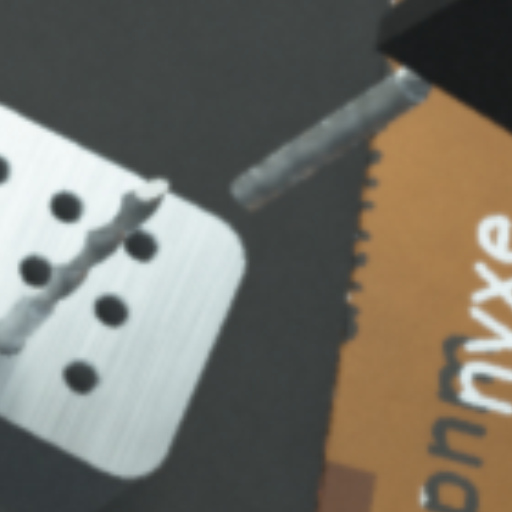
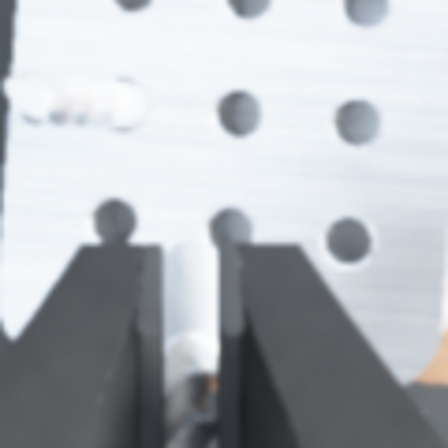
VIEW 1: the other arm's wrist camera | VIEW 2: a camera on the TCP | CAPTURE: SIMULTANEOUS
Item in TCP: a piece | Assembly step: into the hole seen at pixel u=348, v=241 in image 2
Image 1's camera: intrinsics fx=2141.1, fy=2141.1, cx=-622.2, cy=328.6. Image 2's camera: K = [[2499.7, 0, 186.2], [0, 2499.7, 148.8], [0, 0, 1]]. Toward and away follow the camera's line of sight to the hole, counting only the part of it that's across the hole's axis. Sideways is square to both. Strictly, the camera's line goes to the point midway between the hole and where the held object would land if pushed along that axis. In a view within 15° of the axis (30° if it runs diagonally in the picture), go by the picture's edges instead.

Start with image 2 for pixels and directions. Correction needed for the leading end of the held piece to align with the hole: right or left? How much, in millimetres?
right, 10.8 mm
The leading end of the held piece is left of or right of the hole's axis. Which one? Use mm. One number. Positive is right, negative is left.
-10.8
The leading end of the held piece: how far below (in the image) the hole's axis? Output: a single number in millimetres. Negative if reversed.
0.3
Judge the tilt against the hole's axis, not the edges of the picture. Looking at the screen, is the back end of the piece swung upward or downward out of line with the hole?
downward
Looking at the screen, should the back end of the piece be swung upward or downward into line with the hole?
upward
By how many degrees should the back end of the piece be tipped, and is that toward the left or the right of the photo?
7°, toward the left.
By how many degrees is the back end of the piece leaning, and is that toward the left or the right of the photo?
7°, toward the right.
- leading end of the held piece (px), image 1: x=244, y=195
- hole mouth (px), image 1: x=141, y=245
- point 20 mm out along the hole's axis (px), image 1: x=202, y=186
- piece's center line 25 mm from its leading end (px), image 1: x=388, y=101
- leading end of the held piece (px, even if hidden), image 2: x=190, y=263
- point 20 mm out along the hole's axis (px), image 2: x=333, y=250
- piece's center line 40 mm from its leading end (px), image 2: x=190, y=406
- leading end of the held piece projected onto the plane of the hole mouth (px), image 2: x=240, y=243
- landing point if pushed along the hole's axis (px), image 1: x=122, y=307
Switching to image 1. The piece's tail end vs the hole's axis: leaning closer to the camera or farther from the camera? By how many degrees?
farther, 11 deg
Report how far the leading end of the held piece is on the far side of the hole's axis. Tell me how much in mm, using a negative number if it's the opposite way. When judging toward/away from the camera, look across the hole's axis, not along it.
-9.8
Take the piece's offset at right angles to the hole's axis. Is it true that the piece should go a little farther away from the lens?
Yes
